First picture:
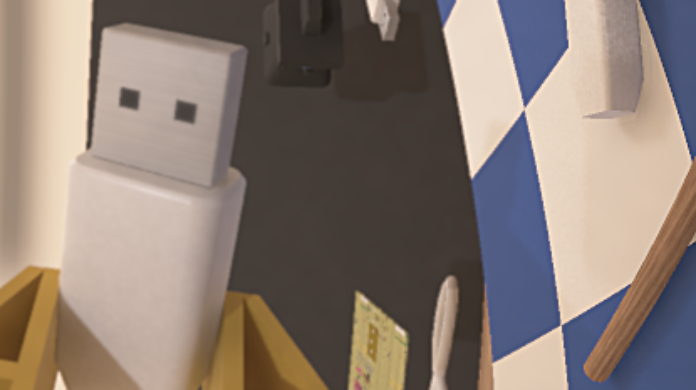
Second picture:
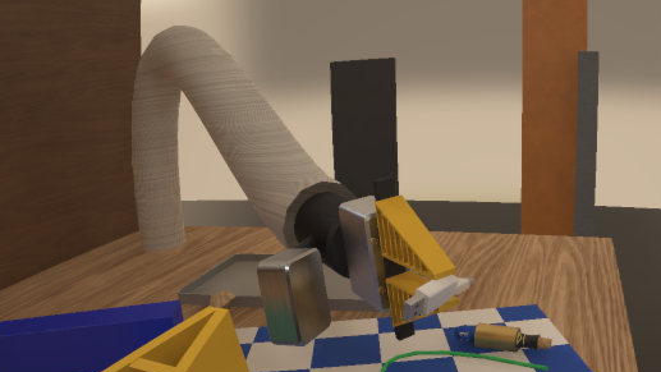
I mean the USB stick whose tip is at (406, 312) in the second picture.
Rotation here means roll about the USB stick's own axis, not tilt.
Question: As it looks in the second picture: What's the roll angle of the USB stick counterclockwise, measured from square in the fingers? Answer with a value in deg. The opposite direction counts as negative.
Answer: -21
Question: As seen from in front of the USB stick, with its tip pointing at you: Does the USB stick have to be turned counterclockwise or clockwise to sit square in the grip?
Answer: Counterclockwise
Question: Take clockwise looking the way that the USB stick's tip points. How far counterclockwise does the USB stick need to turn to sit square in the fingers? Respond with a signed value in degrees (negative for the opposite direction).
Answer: -21
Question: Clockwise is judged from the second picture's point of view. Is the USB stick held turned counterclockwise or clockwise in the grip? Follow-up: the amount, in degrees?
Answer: 21° clockwise
